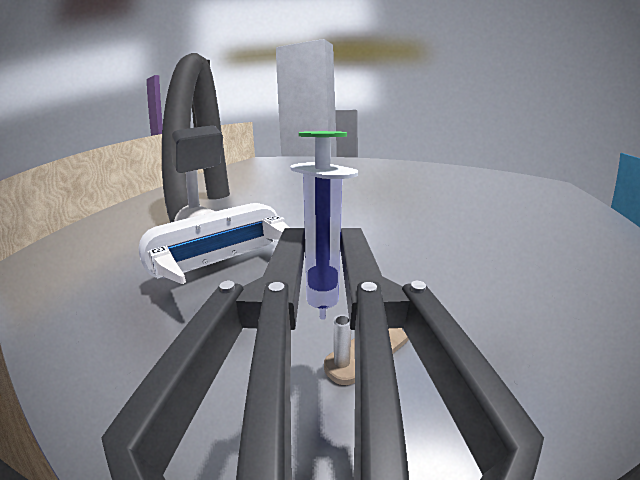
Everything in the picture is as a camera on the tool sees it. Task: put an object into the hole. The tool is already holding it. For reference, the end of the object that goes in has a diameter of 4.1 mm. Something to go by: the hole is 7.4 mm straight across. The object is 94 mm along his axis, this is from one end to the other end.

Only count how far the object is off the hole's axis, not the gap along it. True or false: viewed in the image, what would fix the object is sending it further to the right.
True

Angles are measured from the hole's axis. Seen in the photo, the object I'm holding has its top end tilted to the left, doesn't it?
No

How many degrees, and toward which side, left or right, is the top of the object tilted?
2.0 degrees, right
